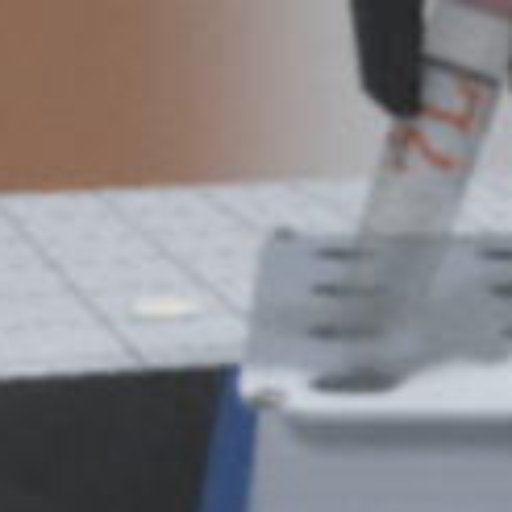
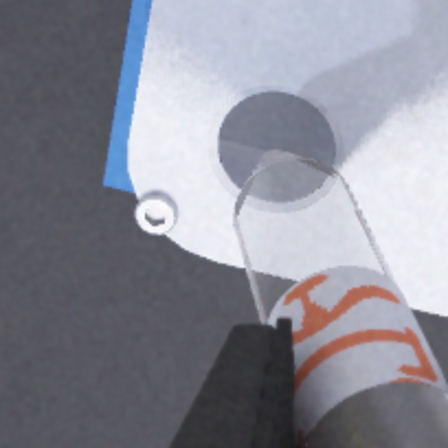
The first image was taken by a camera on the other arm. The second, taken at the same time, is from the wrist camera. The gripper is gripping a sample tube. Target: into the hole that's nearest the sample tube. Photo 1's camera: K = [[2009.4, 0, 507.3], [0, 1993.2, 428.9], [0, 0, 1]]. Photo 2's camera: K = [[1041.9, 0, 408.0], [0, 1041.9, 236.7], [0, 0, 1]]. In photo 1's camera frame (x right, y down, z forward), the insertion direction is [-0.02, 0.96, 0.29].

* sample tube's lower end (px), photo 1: (353, 372)
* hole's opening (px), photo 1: (352, 380)
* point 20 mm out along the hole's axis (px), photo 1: (352, 268)
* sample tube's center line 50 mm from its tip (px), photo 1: (448, 101)
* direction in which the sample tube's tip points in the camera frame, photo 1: [-0.34, 0.89, 0.30]
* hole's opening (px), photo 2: (275, 150)
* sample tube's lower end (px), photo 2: (274, 161)
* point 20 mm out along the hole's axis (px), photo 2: (256, 210)
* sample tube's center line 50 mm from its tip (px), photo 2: (369, 407)
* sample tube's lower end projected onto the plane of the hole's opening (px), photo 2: (275, 157)
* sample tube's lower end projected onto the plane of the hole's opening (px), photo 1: (353, 382)
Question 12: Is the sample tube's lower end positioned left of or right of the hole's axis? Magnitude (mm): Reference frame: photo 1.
0 mm
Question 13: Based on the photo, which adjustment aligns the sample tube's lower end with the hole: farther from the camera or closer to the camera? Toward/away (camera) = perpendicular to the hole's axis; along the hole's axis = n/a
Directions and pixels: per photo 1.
farther
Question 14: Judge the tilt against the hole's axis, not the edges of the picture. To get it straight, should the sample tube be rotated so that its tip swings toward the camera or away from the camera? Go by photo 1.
Toward the camera
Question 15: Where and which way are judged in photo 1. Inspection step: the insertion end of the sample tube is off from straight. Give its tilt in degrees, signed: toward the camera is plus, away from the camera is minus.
-3°
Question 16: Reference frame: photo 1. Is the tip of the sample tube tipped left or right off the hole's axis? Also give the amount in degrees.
left, 18°
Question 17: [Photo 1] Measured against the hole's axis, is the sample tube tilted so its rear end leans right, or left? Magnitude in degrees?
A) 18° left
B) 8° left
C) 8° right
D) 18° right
D
